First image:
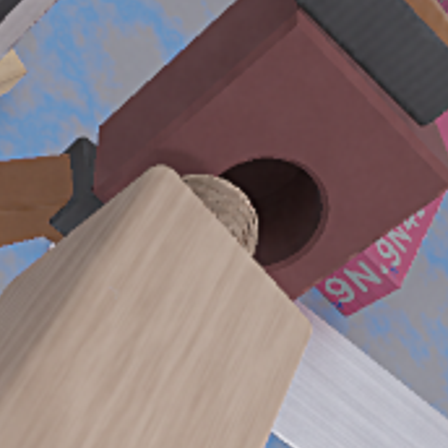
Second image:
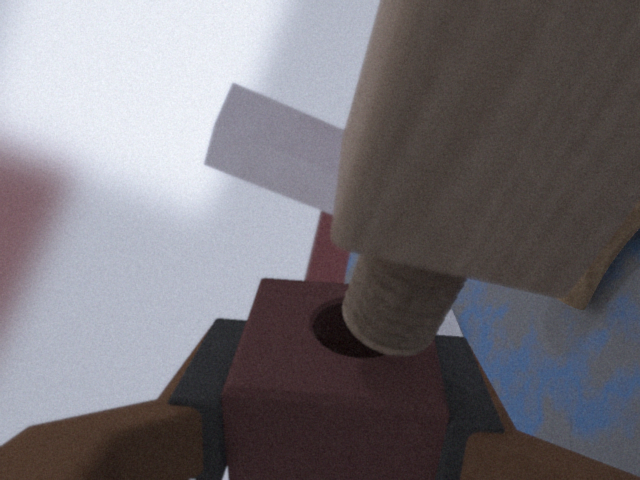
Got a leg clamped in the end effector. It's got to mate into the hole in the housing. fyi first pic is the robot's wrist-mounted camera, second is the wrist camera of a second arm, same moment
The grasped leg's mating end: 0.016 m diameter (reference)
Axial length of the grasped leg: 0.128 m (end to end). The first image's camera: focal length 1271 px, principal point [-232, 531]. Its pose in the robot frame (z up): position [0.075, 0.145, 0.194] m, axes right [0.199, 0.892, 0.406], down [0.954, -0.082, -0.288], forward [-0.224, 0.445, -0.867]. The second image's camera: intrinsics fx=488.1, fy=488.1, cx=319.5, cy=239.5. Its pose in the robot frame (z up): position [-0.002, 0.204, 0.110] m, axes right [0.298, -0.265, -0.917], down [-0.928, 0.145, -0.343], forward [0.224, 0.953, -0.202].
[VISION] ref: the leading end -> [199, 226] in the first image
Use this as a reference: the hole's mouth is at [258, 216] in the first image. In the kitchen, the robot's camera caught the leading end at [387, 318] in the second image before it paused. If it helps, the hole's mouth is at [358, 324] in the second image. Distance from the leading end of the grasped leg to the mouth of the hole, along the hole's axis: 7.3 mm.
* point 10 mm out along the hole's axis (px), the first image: [262, 249]
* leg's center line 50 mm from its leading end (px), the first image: [84, 425]
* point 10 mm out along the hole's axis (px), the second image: [362, 278]
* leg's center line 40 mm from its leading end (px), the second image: [494, 83]
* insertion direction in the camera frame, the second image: [-0.03, 0.88, 0.47]
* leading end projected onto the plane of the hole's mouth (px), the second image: [383, 353]
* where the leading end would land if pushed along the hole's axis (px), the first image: [198, 202]
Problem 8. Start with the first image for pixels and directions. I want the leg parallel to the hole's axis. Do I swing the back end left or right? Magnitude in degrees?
right, 15°
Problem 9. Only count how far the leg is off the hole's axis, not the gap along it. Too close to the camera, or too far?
Too close.
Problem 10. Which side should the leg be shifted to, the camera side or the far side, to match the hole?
The far side, 3.5 mm.
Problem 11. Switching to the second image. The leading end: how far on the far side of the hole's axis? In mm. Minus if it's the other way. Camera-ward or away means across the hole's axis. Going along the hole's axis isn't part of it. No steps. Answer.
-6.9
